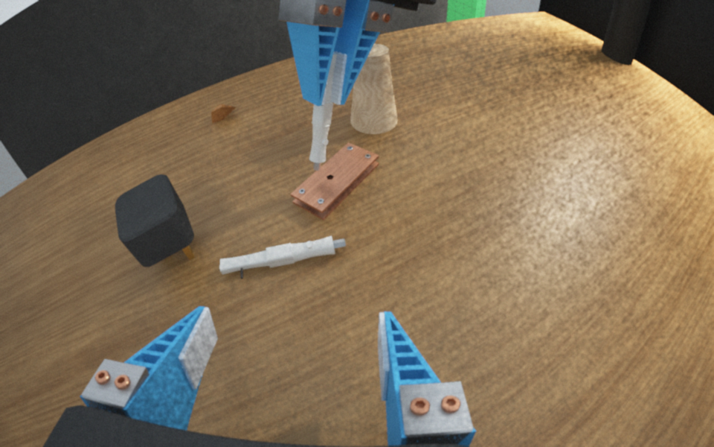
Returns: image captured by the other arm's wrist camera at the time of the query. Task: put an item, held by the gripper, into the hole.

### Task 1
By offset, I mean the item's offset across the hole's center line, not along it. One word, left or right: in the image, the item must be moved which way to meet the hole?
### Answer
right

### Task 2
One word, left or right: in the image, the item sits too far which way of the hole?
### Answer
left

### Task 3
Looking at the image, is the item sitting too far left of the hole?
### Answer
Yes

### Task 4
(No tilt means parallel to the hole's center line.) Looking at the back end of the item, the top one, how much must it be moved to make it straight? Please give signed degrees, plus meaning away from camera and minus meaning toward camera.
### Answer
-16°

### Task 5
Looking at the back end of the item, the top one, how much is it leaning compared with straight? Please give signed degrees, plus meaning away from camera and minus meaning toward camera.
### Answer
+16°

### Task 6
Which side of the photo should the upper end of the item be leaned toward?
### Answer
The left.

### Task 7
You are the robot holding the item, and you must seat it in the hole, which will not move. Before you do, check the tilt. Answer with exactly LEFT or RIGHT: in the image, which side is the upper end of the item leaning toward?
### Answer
RIGHT
